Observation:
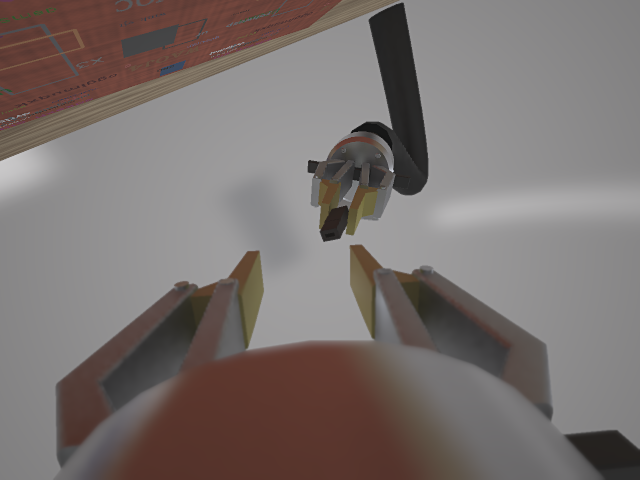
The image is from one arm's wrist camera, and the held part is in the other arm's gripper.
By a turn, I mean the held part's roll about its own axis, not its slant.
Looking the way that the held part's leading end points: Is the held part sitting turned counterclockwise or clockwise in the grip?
Clockwise

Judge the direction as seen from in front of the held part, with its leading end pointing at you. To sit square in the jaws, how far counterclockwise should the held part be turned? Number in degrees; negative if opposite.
-25.5

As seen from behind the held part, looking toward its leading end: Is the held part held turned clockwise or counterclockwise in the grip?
Clockwise

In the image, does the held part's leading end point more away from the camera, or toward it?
Toward
